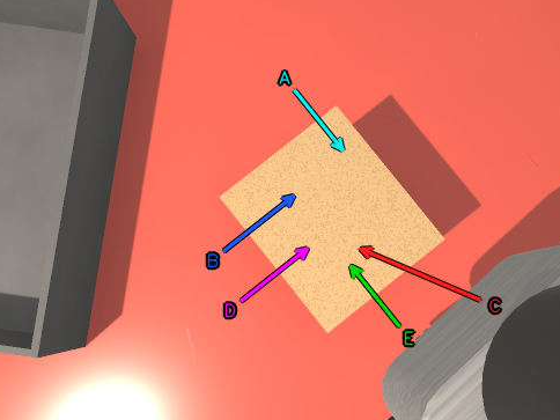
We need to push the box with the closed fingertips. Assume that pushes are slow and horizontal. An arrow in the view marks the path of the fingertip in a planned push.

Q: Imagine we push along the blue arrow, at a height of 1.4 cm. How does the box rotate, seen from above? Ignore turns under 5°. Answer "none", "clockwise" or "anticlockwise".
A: clockwise

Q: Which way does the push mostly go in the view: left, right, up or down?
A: right
